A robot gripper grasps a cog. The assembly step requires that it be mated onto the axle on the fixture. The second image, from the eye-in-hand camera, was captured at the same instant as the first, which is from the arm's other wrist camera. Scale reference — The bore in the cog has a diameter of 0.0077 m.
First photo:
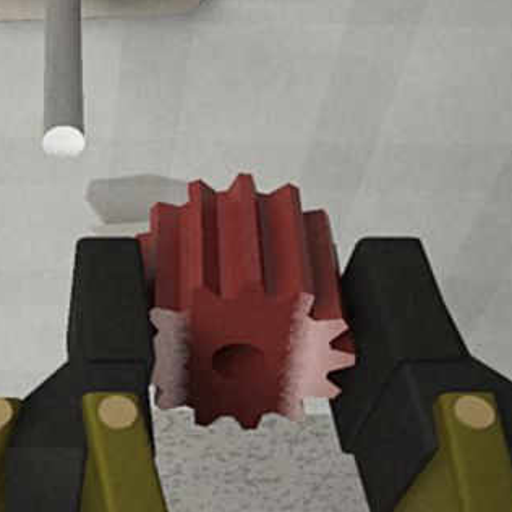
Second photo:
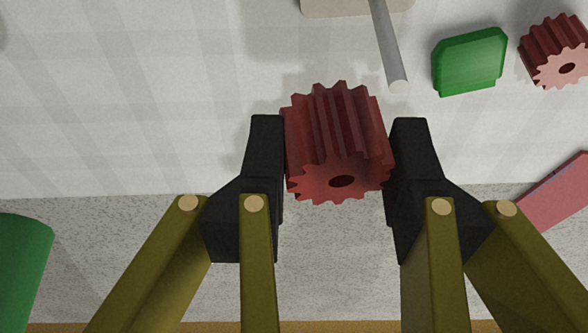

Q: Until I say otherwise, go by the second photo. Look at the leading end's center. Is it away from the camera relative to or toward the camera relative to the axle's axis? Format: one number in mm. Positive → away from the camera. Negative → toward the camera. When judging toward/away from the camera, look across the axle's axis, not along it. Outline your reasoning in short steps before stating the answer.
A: The second photo: leading end at (327, 114), axle at (398, 87)
The first photo: leading end at (232, 252), axle at (63, 142)
Let g be the gap along the axis, d the offset away from the second photo's camera, and s the offset to the right in the second photo
s ≈ -24.6 mm
In the second photo it looks 2.0 mm out along the axis: 0.73 g + 0.68 d + 0.08 s = 2.0
In the first photo it looks 17.9 mm out along the axis: 0.64 g - 0.75 d + 0.17 s = 17.9
Solving: g = 18.3 mm, d = -13.8 mm
So: -13.8
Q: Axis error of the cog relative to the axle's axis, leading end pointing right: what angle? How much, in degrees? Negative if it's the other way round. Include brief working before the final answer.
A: Leading end at (327, 114)
20 mm back along its center line: (338, 169)
If it were straight, that would be at (333, 167)
The difference has a component of 4.7 px right
At about 3.47 px/mm, that's 4.7 / 3.47 = 1.4 mm
Its tail end leans asin(1.4 / 20) = 4° that way, so its leading end points left
So: -4
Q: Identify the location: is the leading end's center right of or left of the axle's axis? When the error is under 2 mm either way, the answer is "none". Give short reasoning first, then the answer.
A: Leading end at (327, 114), axle at (398, 87)
Gap along the axis ≈ 18.3 mm
Pushed straight on, it lands at (322, 74)
Its miss has a component of 72.3 px left
Scale that way ≈ 2.94 px/mm
Offset = 72.3 / 2.94 = 24.6 mm
So: Left
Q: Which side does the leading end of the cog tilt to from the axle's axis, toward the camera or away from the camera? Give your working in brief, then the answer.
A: If it were straight, the cog would be seen about 48° from end-on
It's seen about 54° from end-on
Its tail end leans 54 - 48 = 6° away from the camera, so its leading end points toward the camera
So: Toward
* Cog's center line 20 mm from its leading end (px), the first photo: (237, 341)
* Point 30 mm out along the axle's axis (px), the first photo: (63, 272)
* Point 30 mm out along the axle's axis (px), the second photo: (416, 155)
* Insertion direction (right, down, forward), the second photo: [-0.04, -0.82, 0.57]
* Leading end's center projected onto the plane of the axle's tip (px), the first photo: (219, 176)
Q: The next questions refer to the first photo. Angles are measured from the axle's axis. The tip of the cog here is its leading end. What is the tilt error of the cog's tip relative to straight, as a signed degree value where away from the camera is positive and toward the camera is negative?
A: +6°
